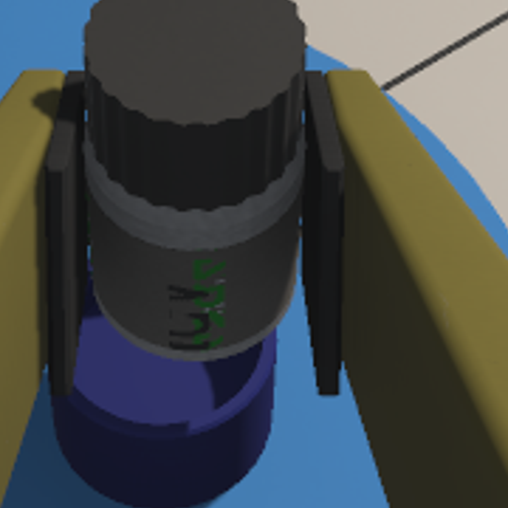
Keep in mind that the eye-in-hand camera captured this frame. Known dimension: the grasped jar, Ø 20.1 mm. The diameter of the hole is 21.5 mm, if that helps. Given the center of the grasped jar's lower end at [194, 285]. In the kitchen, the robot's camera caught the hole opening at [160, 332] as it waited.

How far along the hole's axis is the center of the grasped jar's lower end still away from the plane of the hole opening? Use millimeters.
12.0 mm
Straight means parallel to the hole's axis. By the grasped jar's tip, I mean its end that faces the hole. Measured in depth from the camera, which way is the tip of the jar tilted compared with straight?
Toward the camera
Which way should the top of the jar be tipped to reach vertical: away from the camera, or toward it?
toward
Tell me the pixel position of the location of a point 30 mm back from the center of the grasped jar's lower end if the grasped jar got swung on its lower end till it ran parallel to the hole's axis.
[194, 101]
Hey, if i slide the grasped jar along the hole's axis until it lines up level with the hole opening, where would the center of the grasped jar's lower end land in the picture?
[194, 346]
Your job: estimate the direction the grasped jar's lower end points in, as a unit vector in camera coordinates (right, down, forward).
[0.00, 0.65, 0.76]
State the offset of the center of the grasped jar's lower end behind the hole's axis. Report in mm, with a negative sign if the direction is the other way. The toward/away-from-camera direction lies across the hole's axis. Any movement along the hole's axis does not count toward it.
-1.8
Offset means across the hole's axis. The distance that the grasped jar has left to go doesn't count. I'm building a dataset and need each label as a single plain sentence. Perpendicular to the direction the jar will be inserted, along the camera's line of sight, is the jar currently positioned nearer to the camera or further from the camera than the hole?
It is positioned nearer to the camera.
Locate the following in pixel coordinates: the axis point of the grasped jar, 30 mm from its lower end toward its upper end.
[194, 92]
